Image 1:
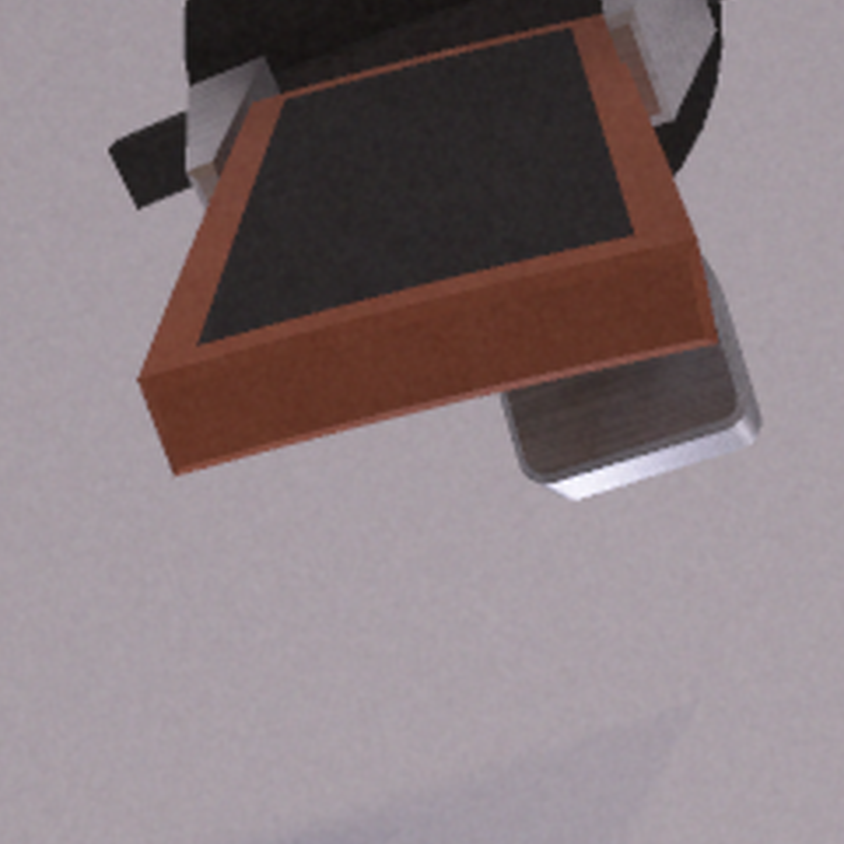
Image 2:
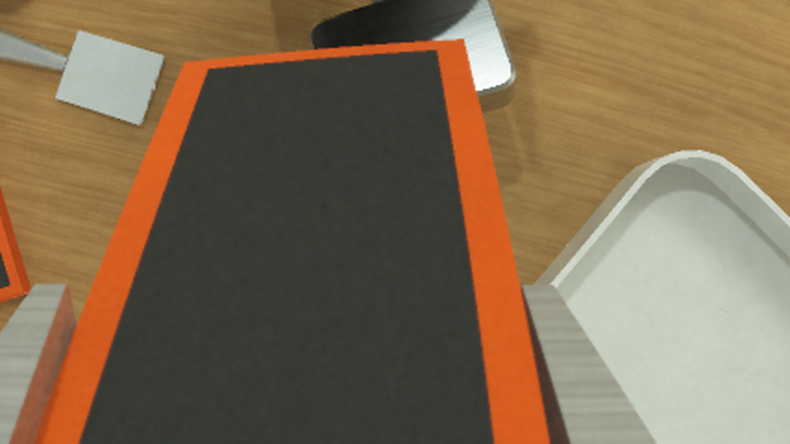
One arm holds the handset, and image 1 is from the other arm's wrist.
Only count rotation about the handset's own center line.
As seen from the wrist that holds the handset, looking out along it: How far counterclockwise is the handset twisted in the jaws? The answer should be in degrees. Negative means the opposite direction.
+7
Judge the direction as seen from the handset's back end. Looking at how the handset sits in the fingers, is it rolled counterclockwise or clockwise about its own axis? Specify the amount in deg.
Counterclockwise, 7°
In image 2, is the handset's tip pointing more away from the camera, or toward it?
Away
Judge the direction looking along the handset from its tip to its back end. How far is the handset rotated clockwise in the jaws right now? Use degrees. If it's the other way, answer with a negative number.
+7
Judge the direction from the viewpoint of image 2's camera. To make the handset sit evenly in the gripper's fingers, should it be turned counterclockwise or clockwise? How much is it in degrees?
Clockwise, 7°
